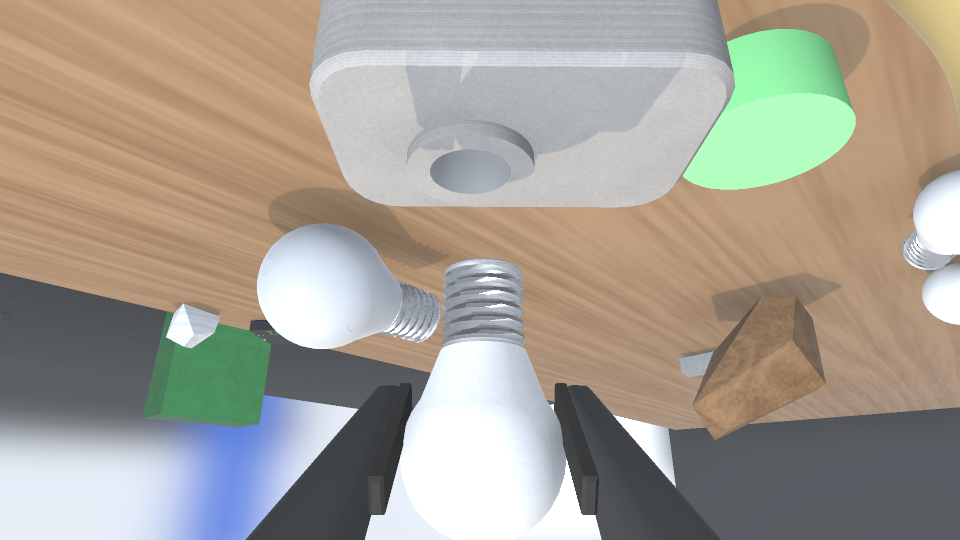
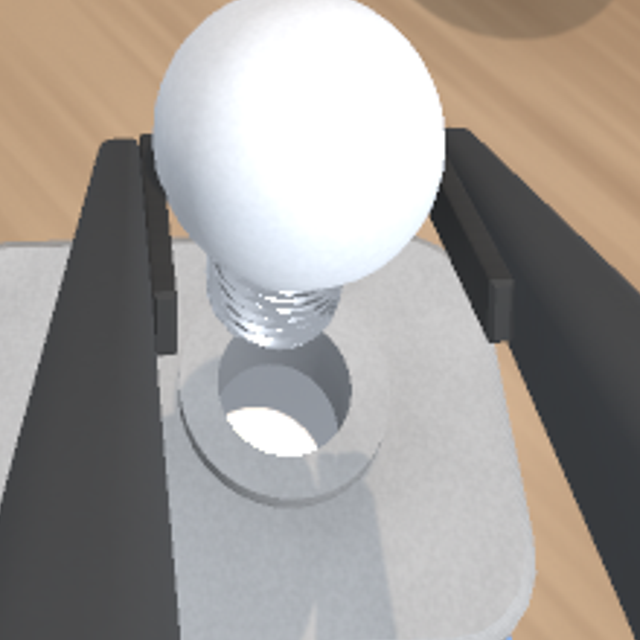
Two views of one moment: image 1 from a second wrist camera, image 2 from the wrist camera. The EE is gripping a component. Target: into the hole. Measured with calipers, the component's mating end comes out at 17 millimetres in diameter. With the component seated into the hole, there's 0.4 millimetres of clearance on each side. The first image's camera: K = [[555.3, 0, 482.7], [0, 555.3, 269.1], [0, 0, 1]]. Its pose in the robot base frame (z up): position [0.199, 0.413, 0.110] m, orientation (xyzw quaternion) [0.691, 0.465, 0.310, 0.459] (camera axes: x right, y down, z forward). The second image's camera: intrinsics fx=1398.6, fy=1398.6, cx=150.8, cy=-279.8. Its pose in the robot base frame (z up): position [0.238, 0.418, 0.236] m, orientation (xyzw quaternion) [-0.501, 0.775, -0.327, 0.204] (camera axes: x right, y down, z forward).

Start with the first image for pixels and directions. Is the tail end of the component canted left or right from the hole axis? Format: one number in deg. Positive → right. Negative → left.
0
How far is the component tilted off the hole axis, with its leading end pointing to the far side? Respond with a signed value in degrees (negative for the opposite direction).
-1
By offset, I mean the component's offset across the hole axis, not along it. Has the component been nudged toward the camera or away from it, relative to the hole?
Away from it
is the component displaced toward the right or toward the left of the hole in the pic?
toward the right
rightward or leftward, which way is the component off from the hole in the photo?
rightward
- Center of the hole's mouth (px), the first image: (470, 173)
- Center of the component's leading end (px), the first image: (483, 272)
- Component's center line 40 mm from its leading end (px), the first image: (483, 475)
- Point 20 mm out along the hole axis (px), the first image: (469, 256)
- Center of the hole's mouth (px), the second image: (284, 383)
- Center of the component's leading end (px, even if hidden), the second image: (272, 284)
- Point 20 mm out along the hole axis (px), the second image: (297, 321)
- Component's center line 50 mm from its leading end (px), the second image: (309, 61)
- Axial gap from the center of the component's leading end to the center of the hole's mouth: 22 mm
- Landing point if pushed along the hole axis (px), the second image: (260, 353)
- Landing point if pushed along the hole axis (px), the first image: (483, 182)
